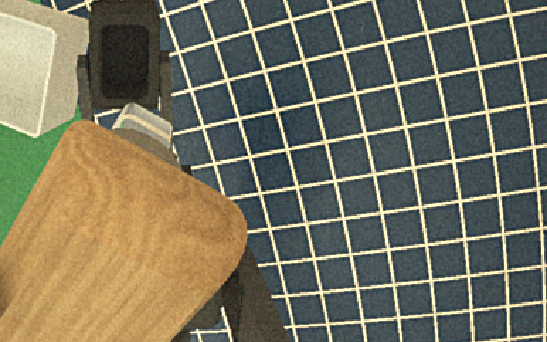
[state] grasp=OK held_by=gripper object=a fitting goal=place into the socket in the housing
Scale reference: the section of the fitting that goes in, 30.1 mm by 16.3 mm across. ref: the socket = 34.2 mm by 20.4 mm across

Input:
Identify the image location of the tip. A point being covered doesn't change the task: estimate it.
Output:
[130, 142]
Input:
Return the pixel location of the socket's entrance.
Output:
[124, 63]
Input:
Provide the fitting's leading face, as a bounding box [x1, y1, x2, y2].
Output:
[94, 102, 167, 179]
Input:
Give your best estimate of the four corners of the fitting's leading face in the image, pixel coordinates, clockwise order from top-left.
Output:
[130, 102], [167, 122], [129, 179], [94, 160]
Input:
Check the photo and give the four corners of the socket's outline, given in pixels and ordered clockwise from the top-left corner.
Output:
[100, 25], [149, 25], [148, 100], [101, 100]
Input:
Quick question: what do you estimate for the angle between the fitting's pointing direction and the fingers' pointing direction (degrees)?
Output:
12.0
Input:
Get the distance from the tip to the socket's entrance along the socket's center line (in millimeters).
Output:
69.4
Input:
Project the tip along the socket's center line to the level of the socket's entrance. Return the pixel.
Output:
[126, 67]
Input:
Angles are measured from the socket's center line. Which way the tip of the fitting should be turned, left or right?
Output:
It should be turned to the left.
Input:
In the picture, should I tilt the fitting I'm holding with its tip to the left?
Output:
Yes
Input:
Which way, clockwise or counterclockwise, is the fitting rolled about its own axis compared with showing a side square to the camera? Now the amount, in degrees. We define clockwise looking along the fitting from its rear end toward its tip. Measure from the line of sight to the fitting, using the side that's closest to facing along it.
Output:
17.7 deg clockwise
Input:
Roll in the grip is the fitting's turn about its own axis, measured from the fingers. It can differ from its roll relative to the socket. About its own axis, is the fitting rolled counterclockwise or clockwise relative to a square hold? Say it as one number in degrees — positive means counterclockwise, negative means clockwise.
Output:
-29.9
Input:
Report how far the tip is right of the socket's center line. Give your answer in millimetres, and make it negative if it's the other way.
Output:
+0.5
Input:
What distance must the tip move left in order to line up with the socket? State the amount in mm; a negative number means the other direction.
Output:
+0.5
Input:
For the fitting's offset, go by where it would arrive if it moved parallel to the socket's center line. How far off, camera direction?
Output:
1.6 mm too far from the camera.
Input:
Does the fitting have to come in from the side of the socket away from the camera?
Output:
Yes
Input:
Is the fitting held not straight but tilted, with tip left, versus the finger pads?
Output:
No
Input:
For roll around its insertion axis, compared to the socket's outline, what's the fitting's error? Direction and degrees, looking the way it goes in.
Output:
Clockwise 28.5°
